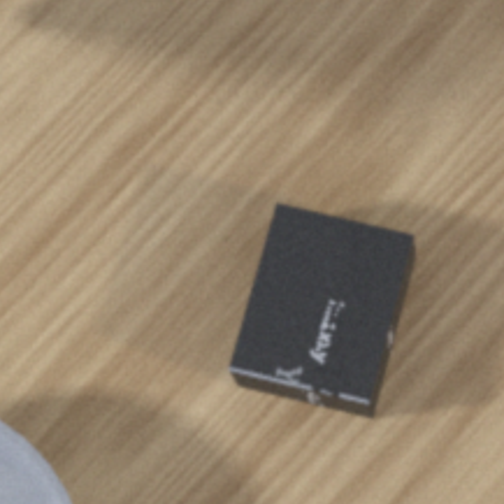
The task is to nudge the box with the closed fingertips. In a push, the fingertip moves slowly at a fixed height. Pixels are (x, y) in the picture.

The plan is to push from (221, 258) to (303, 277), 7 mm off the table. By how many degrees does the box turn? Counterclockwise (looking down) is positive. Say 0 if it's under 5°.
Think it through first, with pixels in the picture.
In the picture, it goes mostly right.
The center of mass is at (325, 311). Projected to the push's height, it's at (326, 316).
The push's line passes above the center of mass.
Pushing right, above the center of mass, turns it clockwise.
Answer: -14
